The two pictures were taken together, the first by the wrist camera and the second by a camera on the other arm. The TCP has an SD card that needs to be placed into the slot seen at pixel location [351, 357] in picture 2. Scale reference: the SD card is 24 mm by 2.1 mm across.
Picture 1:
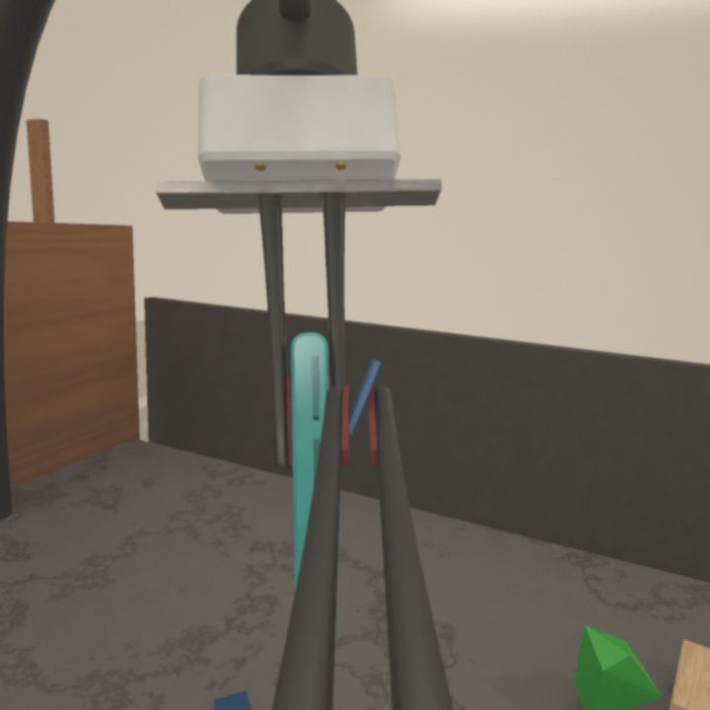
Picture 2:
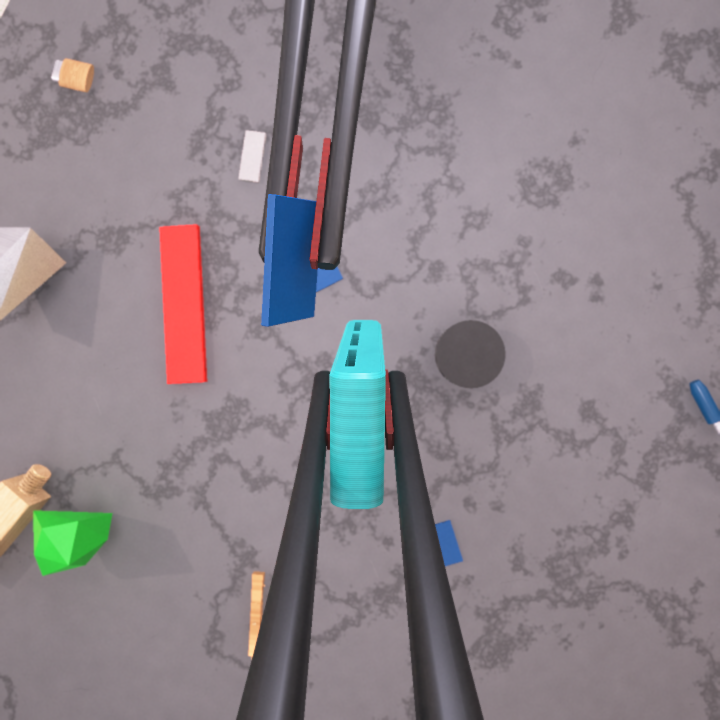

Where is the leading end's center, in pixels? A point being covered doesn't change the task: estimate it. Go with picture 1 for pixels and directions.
[362, 391]
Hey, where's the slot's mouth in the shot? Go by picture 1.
[315, 388]
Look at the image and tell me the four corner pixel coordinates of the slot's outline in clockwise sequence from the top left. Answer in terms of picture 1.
[311, 355], [318, 355], [319, 420], [312, 420]
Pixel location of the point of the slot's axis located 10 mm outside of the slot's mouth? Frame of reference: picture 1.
[316, 390]
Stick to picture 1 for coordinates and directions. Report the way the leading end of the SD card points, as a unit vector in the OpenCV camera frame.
[0.01, 0.00, 1.00]
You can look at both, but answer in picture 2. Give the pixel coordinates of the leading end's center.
[289, 321]
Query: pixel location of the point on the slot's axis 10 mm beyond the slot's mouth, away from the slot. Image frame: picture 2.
[351, 320]
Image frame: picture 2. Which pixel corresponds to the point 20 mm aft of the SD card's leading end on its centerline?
[294, 245]
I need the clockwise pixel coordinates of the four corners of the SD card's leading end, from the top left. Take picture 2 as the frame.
[261, 325], [307, 316], [314, 317], [268, 327]
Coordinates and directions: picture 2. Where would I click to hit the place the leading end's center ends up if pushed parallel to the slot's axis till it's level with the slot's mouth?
[290, 356]
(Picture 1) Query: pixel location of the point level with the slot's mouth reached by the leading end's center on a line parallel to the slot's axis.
[360, 388]
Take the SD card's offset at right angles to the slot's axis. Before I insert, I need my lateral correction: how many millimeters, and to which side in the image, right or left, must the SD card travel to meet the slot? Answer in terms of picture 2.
16.6 mm, right
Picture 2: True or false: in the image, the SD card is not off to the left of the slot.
False
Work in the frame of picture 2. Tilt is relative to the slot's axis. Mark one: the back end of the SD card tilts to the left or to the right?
right
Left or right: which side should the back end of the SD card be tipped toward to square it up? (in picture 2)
Left
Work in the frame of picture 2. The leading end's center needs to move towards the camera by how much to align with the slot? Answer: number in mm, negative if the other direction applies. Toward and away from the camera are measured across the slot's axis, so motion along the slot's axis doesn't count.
2.0
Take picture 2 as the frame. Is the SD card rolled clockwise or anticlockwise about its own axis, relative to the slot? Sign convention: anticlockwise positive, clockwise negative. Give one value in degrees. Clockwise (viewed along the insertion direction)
-23
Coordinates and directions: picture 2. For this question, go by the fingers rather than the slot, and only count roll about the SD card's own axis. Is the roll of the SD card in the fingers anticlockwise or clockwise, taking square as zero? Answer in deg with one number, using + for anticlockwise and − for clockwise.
-23
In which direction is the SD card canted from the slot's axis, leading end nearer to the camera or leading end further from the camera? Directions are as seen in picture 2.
further
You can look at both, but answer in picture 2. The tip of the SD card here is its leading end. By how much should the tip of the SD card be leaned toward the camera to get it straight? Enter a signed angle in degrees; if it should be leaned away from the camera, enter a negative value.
2°
